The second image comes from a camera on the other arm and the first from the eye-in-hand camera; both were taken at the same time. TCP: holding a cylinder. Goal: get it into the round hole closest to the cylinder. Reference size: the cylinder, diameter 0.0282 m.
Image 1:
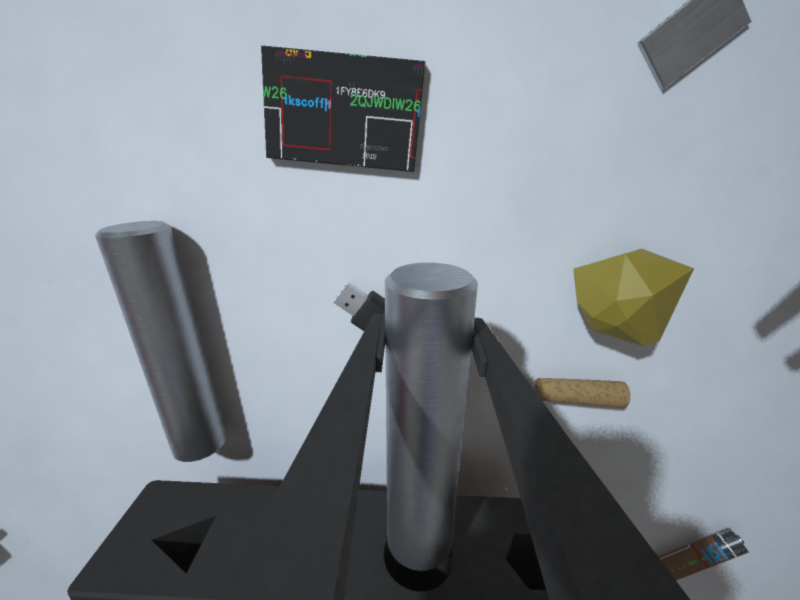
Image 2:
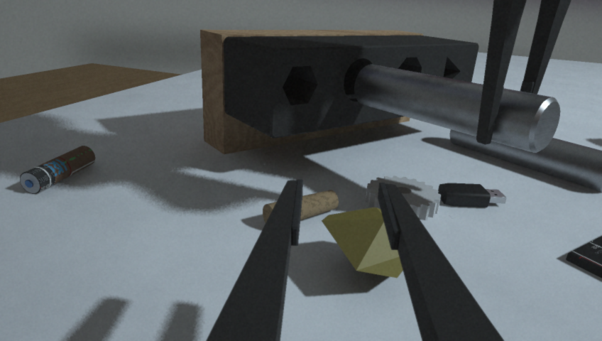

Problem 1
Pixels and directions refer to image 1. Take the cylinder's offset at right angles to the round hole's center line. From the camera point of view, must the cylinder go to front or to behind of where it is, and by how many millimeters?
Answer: To front, 1 mm

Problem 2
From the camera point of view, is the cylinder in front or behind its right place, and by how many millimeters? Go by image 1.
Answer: Behind, 1 mm
